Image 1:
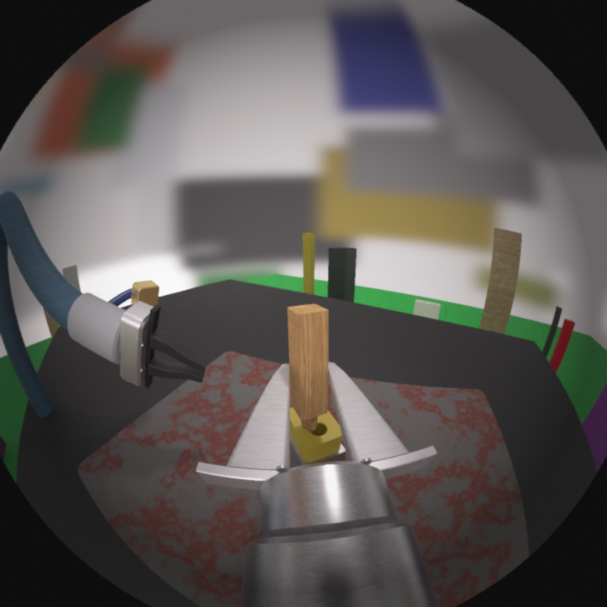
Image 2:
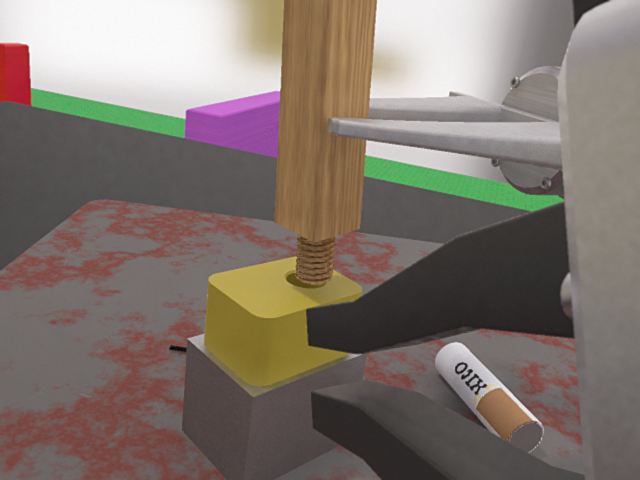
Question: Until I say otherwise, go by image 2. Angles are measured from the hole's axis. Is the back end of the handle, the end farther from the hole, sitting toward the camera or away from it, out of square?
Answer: Toward the camera

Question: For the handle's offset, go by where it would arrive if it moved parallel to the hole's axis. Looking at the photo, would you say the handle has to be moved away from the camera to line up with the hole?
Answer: Yes

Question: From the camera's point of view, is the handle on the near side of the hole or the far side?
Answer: The near side.

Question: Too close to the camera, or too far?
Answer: Too close.

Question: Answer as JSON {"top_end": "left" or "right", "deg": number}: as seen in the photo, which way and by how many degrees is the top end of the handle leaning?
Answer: {"top_end": "left", "deg": 4}

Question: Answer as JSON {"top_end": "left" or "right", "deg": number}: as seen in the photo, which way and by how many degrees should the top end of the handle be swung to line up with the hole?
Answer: {"top_end": "right", "deg": 4}

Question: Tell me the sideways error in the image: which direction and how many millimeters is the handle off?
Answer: Right, 3.2 mm

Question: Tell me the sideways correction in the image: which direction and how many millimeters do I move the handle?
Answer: Left, 3.2 mm

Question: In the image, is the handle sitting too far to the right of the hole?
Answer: Yes
